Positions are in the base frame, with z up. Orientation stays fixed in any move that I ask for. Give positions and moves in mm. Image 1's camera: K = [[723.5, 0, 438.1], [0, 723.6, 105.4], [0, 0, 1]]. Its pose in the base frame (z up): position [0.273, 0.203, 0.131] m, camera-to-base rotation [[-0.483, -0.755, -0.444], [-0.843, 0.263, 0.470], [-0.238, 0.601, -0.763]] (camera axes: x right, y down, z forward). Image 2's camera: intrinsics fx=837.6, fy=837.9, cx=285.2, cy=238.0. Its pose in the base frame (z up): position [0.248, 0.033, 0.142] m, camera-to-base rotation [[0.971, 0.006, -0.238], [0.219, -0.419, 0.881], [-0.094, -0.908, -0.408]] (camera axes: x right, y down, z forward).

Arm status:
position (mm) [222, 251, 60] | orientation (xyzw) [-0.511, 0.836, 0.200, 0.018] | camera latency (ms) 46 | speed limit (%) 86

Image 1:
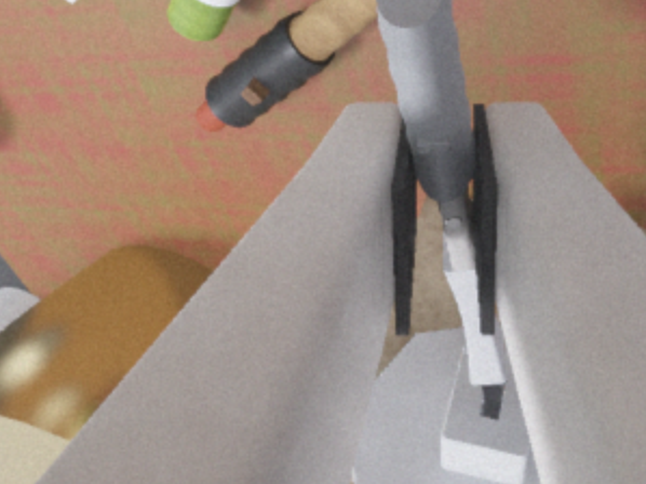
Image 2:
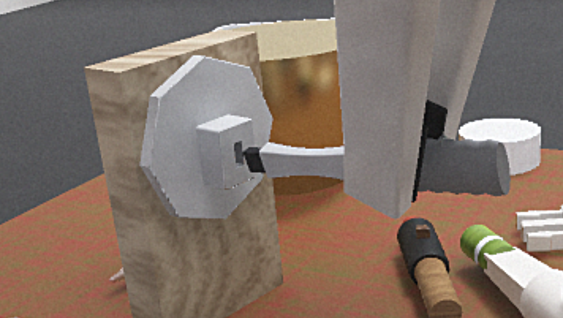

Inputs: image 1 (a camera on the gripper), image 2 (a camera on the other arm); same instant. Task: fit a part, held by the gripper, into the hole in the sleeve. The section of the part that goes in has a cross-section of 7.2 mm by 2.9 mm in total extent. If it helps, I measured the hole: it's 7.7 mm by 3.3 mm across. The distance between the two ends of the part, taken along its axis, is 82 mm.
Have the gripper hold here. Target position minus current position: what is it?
[0, 0, 0]
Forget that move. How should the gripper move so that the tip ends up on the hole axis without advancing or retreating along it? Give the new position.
[222, 250, 61]
